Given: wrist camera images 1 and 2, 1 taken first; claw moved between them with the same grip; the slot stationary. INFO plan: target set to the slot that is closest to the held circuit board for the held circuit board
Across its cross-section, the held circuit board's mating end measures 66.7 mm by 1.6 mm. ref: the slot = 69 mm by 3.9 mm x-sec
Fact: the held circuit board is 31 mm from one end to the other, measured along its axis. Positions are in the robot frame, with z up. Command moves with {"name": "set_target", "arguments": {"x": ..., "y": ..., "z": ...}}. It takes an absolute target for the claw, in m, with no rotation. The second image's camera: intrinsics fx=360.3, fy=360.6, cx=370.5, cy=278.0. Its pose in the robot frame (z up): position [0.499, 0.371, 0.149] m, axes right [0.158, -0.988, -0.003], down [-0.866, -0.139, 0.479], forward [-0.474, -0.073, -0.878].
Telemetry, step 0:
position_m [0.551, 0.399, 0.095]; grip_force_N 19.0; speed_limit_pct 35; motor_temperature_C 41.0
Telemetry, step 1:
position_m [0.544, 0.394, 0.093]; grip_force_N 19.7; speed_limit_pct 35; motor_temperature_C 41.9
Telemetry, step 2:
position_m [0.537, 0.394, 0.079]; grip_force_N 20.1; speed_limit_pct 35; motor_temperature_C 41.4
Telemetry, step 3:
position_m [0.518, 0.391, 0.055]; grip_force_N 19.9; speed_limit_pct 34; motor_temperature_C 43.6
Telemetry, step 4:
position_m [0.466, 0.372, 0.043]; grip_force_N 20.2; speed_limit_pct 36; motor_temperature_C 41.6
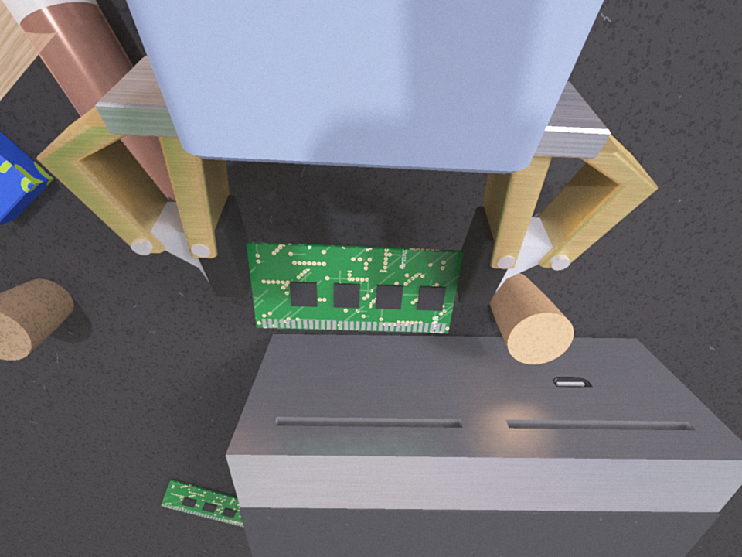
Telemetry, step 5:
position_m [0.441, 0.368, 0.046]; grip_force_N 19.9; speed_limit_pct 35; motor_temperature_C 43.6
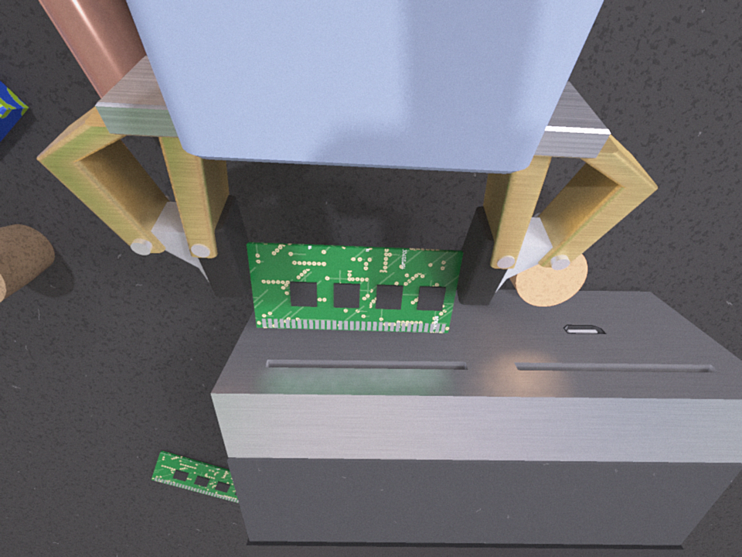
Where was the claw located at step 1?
[0.544, 0.394, 0.093]
